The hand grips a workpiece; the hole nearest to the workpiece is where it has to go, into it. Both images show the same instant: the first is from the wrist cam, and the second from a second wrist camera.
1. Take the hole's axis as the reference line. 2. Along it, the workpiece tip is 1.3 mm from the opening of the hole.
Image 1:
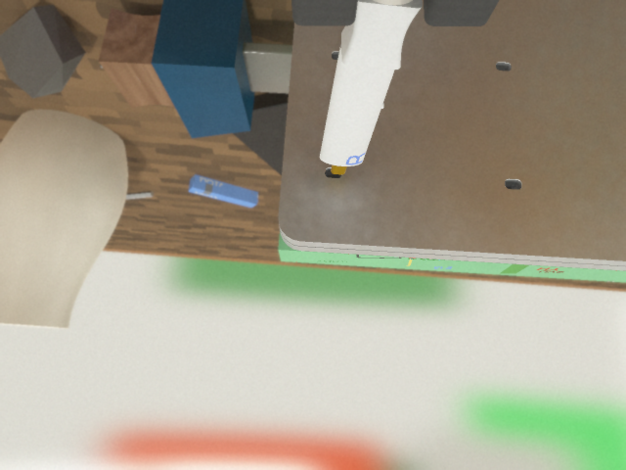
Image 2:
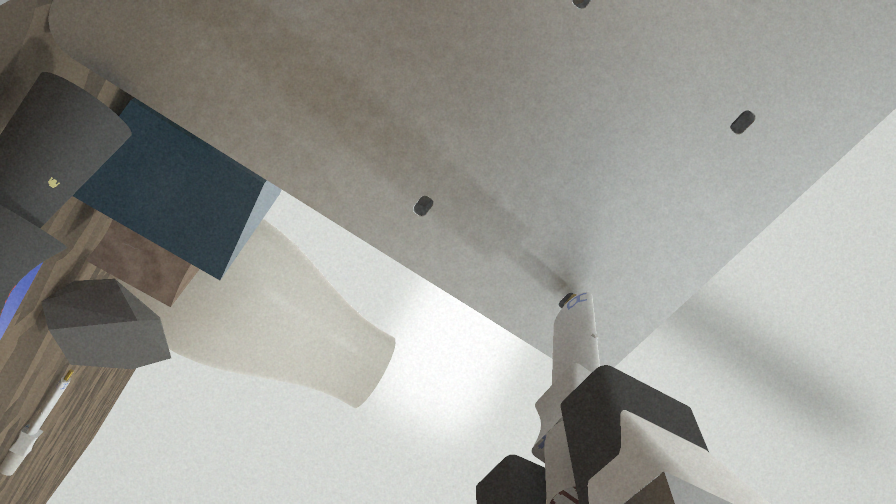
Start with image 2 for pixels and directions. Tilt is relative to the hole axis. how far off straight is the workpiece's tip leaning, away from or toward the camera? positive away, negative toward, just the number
+10°
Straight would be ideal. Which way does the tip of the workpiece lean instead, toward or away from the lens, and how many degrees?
Away from the lens, 10°
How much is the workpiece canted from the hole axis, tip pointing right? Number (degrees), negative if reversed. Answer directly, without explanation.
+4
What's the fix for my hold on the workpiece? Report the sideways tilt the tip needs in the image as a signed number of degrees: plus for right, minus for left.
-4°
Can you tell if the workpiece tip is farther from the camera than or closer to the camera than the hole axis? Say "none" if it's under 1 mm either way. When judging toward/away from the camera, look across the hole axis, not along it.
none
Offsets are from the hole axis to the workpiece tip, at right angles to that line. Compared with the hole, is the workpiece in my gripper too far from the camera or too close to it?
It's too close to the camera.
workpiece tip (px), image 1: (337, 171)
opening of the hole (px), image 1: (333, 172)
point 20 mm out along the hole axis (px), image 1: (340, 131)
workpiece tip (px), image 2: (572, 301)
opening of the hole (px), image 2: (568, 301)
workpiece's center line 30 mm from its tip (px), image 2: (575, 380)
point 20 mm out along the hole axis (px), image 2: (580, 365)
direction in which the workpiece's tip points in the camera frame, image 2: [0.16, -0.33, 0.93]
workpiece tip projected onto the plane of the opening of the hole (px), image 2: (571, 298)
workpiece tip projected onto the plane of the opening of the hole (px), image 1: (337, 173)
